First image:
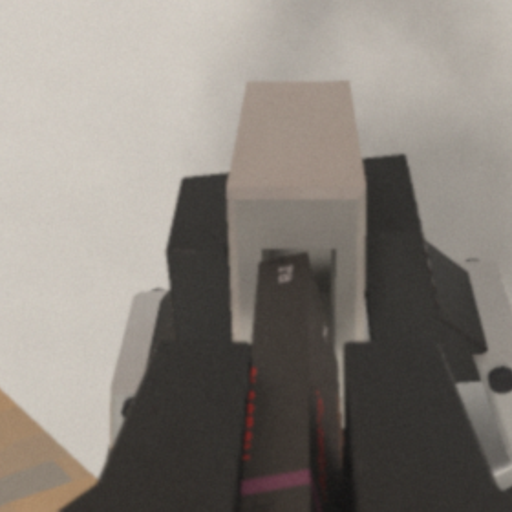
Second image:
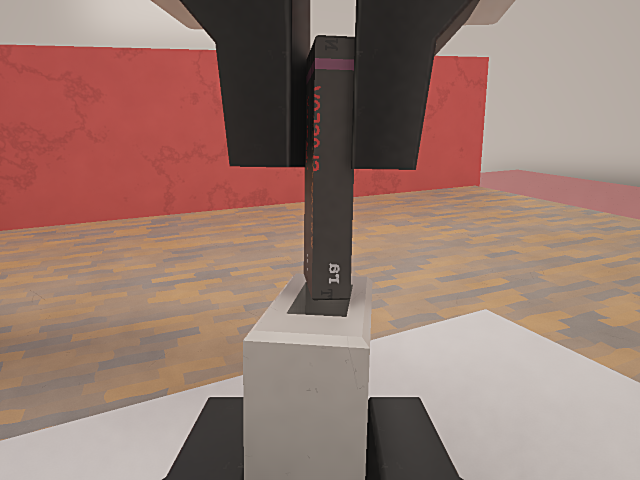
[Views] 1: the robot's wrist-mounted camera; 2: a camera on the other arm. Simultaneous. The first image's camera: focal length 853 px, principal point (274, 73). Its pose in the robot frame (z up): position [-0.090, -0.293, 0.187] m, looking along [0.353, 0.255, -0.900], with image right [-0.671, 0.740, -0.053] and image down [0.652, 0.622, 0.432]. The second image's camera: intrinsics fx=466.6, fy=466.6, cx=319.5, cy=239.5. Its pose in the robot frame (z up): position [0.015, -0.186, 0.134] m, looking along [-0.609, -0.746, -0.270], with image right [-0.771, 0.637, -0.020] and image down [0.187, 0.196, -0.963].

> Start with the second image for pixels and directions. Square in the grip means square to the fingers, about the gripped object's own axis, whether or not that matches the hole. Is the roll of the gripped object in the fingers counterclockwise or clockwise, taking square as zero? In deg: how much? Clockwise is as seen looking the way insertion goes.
13° counterclockwise

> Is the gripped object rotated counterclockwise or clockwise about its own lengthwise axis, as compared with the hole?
counterclockwise

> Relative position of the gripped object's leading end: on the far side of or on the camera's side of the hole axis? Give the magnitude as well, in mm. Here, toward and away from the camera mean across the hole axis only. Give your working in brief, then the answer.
The second image: tip at (324, 286), hole at (323, 297)
The first image: tip at (299, 311), hole at (299, 317)
Let g be the gap along the axis, d the offset away from the second image's camera, and s the offset to the right in the second image
s ≈ 0.2 mm
In the second image it looks 1.9 mm out along the axis: 0.96 g + 0.28 d = 1.9
In the first image it looks -0.7 mm out along the axis: 0.57 g - 0.82 d - 0.1 s = -0.7
Solving: g = 1.4 mm, d = 1.8 mm
Answer: 1.8 mm to the far side

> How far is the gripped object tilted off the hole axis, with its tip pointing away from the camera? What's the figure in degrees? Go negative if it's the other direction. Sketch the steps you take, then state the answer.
Tip at (324, 286)
30 mm back along its center line: (328, 110)
If it were straight, that would be at (328, 110)
The difference has a component of 0.2 px towards the camera
At about 0.71 px/mm, that's 0.2 / 0.71 = 0.3 mm
Its back end leans asin(0.3 / 30) = 1° that way, so its tip points away from the camera
Answer: 1
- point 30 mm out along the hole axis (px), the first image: (298, 505)
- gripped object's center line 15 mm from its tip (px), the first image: (298, 393)
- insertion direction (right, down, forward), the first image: [0.03, -0.32, 0.95]
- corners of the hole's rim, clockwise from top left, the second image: (305, 282), (353, 284), (346, 317), (286, 313)
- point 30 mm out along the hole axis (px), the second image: (327, 118)
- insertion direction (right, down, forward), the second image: [-0.02, 0.99, 0.16]
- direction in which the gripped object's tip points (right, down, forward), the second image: [-0.02, 0.99, 0.17]
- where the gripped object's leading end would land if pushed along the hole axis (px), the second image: (324, 294)
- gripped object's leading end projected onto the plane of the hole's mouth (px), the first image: (299, 304)
